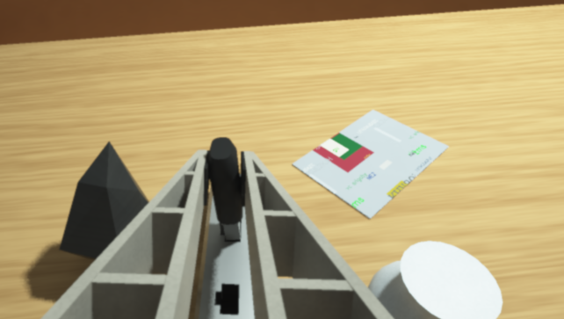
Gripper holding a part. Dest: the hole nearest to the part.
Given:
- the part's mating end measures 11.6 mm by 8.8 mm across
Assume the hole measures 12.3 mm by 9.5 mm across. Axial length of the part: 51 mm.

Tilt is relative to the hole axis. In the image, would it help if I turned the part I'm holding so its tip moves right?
No

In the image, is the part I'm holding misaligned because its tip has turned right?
Yes

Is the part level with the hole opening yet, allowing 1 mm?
Yes

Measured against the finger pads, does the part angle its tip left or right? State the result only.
Right

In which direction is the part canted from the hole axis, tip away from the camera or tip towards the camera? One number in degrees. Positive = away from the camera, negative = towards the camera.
1

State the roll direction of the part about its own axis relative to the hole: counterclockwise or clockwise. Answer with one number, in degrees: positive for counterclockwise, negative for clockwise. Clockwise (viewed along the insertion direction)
2
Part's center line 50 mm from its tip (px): (221, 148)
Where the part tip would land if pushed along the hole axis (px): (233, 230)
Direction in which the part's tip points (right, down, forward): [0.11, 0.80, 0.58]
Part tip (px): (233, 229)
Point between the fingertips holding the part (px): (225, 167)
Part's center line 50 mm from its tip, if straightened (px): (230, 147)
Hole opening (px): (233, 230)
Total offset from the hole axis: 0 mm
